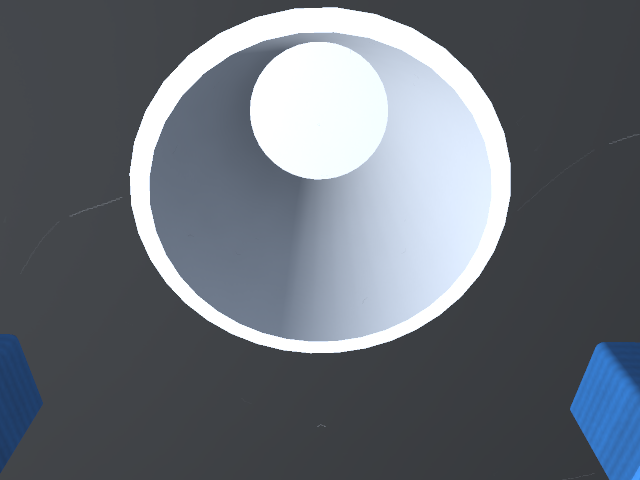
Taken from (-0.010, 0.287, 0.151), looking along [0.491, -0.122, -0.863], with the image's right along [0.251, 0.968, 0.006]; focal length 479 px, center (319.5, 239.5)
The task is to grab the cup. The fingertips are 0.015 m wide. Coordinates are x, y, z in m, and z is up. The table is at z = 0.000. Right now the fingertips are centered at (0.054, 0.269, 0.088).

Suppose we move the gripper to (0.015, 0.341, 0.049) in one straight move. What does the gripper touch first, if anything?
The cup

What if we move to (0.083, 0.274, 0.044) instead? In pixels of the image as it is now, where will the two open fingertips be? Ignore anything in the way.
(178, 327) and (525, 331)

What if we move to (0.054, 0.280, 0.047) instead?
(152, 244) and (549, 250)

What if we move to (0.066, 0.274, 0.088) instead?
(87, 410) and (602, 416)

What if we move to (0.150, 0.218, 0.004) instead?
(142, 405) and (369, 407)
